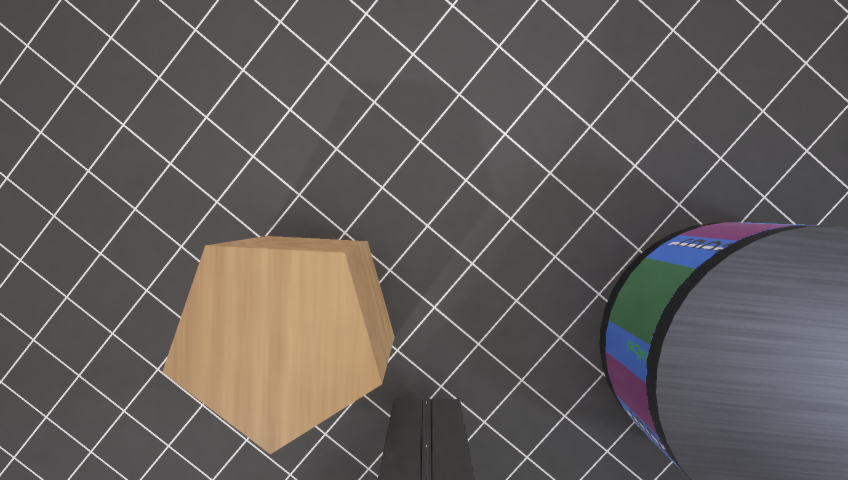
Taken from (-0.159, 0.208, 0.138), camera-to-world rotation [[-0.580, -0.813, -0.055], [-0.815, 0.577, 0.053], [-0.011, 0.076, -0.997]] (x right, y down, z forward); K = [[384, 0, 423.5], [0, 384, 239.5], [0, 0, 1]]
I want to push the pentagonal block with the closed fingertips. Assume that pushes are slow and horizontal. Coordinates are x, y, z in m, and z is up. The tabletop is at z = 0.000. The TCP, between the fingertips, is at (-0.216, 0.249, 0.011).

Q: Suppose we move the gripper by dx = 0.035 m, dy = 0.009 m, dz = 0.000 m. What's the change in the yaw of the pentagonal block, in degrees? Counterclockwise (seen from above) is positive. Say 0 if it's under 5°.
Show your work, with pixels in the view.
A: The push goes from (426, 415) to (345, 350).
In the view, it goes mostly left.
The center of mass is at (297, 322). Projected to the push's height, it's at (305, 315).
The push's line passes through the center of mass.
Pushing left, through the center of mass, slides it with almost no turn.
Answer: 0

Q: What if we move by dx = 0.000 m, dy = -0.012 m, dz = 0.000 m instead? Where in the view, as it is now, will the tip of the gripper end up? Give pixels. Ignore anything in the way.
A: (454, 396)

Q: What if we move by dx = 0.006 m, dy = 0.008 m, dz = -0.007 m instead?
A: (399, 404)
